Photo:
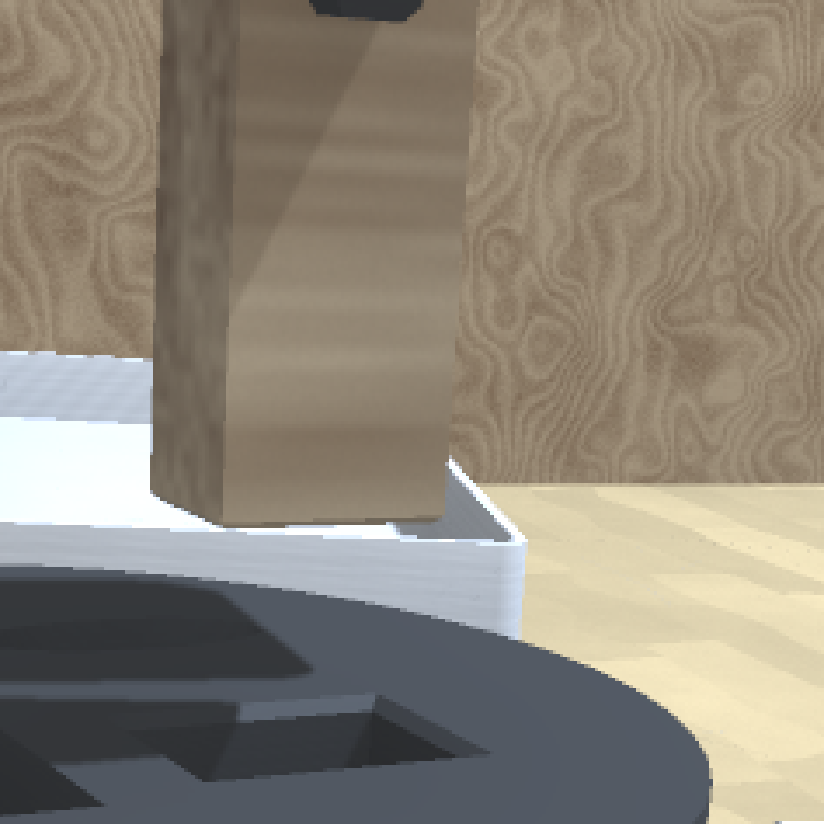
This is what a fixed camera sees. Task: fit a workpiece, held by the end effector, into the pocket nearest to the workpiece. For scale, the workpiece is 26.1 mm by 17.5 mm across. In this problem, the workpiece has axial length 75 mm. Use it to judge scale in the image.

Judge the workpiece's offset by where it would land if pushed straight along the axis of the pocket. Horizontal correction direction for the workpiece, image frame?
right
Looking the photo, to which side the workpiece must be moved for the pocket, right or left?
Right
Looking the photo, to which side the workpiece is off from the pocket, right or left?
Left
